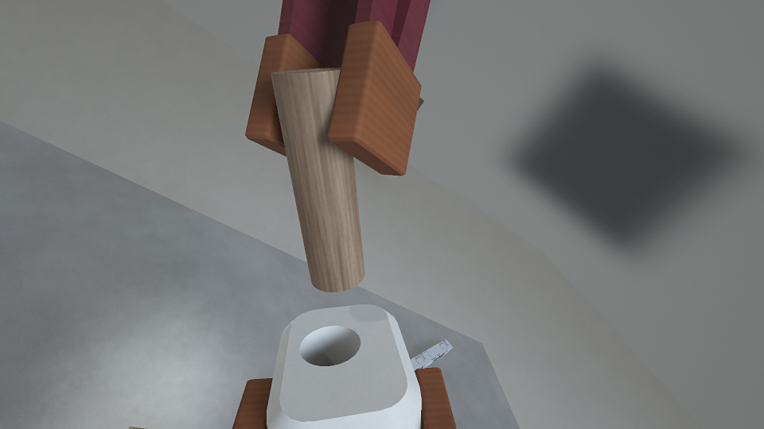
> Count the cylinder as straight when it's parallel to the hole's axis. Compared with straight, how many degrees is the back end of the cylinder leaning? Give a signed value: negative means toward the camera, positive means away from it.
-8.4°
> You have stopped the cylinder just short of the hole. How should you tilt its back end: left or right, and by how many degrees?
Right, 3.5°
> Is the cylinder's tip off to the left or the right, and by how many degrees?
The right, 3.5°
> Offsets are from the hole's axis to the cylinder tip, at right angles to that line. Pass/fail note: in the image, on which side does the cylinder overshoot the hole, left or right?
Right
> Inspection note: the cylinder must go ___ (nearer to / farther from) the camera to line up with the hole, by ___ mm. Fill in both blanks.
Nearer to, 5 mm
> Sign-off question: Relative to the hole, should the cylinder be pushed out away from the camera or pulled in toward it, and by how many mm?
In toward the camera, 5 mm
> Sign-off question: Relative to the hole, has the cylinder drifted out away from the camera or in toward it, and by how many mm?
Out away from the camera, 5 mm
